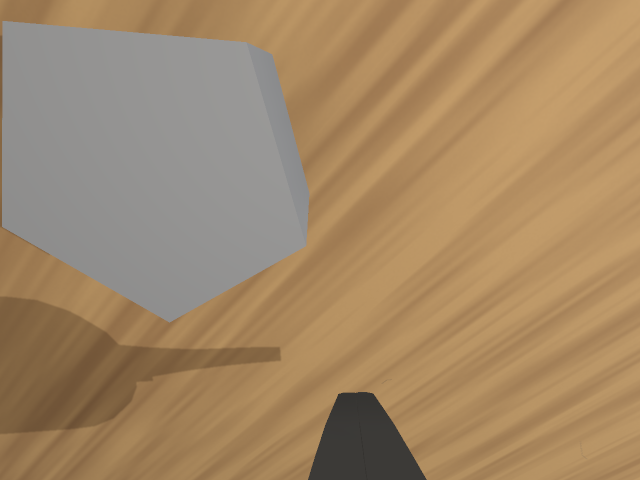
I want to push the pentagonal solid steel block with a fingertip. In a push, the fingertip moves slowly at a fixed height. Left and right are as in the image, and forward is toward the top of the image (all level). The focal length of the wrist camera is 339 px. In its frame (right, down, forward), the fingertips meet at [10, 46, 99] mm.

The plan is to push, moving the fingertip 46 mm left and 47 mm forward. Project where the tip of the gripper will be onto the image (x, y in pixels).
[165, 257]

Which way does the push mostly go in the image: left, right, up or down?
left

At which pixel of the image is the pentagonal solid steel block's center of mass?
[182, 167]

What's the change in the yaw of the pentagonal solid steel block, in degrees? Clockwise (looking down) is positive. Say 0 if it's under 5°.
23
